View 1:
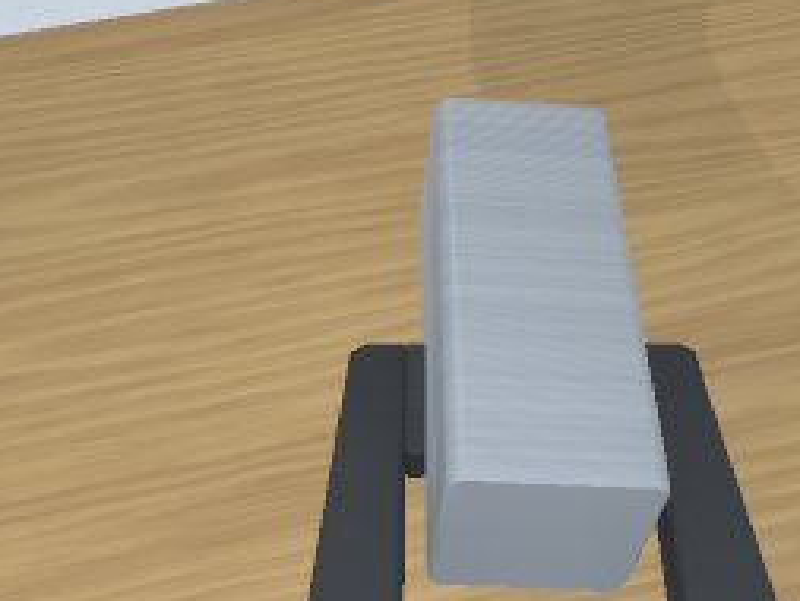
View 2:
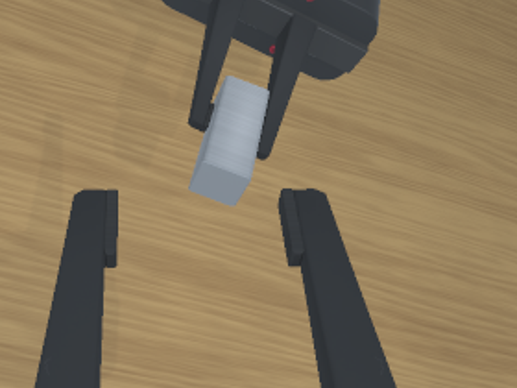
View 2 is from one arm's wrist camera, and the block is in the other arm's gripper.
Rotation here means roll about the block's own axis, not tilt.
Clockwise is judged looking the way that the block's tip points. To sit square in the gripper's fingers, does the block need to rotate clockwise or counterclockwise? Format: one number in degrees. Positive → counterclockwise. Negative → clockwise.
6
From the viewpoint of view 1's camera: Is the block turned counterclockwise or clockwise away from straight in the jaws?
clockwise
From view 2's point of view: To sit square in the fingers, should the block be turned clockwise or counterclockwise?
clockwise
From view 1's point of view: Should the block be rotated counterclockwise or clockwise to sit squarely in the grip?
counterclockwise
